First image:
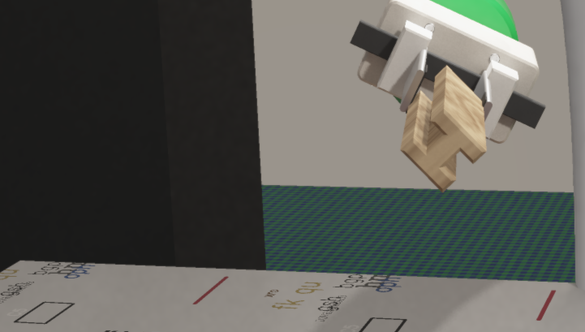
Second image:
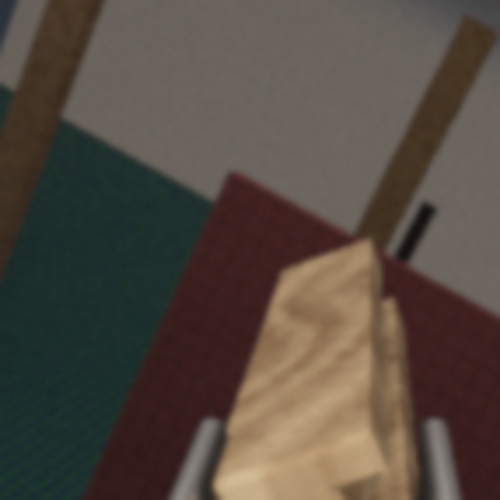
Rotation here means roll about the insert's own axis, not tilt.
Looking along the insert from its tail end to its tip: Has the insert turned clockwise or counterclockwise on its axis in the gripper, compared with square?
Counterclockwise
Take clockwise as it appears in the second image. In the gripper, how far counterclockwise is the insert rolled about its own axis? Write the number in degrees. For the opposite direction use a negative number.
+21
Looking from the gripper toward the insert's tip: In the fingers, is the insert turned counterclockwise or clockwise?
Counterclockwise
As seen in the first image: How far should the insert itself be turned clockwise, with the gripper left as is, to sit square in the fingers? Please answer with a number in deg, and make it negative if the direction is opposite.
-21
